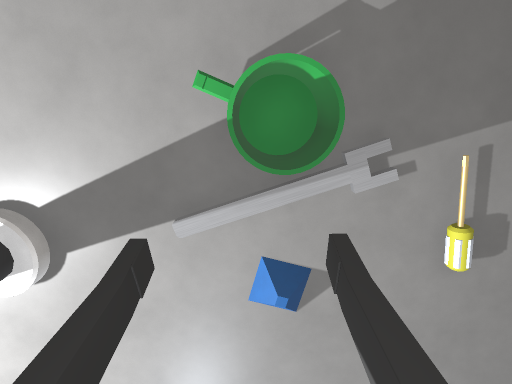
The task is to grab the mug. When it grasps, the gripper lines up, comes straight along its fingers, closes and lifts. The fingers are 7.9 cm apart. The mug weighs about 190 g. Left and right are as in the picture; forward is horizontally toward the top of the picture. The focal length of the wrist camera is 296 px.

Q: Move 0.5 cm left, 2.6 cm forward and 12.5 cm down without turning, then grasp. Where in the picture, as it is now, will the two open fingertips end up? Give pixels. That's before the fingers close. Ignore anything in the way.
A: (194, 156) and (289, 154)

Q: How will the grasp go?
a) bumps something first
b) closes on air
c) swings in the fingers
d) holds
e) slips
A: a
